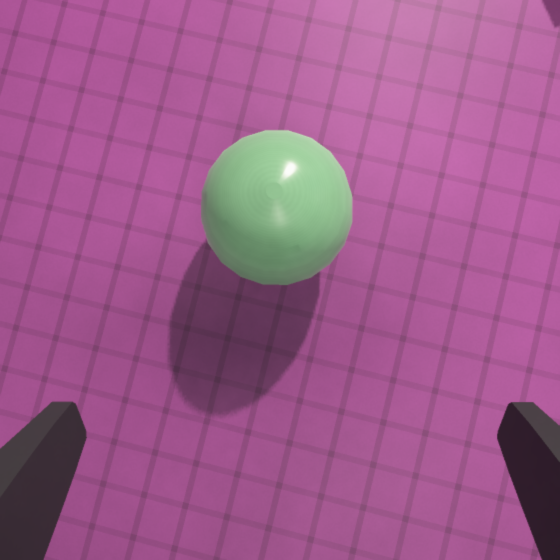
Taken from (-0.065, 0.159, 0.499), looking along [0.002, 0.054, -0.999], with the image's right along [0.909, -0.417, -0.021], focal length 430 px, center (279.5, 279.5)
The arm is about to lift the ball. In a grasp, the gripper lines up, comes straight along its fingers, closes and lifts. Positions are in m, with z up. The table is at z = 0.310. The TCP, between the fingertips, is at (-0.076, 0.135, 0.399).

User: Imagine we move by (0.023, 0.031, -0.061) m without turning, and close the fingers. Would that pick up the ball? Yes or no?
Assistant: No
